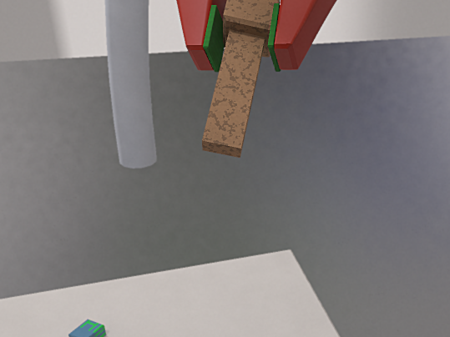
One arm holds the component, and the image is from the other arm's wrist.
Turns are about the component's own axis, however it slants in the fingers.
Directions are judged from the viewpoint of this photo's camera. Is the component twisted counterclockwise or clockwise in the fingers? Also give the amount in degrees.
16.7° clockwise
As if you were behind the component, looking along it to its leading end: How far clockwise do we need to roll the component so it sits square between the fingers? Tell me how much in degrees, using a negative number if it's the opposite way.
16.7
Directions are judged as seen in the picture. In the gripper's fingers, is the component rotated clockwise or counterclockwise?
clockwise
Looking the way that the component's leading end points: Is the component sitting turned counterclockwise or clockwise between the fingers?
counterclockwise
